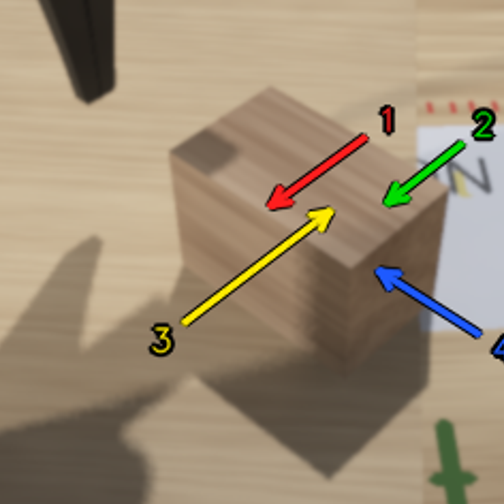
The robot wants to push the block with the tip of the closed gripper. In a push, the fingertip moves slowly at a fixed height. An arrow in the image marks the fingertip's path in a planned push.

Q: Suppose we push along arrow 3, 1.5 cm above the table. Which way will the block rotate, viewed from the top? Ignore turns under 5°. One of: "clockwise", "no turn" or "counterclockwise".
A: clockwise

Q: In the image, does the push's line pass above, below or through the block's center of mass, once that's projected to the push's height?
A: Above it

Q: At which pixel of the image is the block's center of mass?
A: (306, 228)

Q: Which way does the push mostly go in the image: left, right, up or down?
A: right

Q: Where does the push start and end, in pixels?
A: From (184, 322) to (329, 211)
